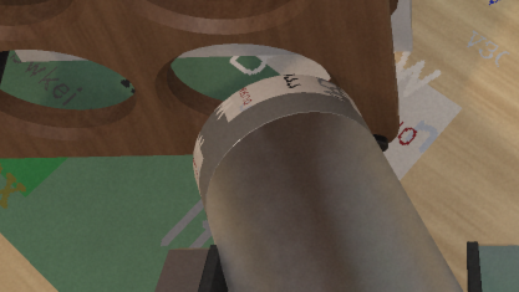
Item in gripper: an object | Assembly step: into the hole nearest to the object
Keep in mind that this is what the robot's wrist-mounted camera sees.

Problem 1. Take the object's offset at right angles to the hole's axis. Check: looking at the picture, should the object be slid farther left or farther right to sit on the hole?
Farther left
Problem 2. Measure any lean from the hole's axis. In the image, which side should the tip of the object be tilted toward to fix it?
Right
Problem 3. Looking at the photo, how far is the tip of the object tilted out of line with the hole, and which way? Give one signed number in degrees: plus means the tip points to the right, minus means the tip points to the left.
-16.6°
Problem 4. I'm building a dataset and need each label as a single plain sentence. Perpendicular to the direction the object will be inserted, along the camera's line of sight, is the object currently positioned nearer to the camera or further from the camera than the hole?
It is positioned nearer to the camera.
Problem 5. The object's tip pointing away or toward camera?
away
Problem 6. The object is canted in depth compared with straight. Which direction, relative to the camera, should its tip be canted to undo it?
Toward the camera
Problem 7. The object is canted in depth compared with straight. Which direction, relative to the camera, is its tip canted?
Away from the camera
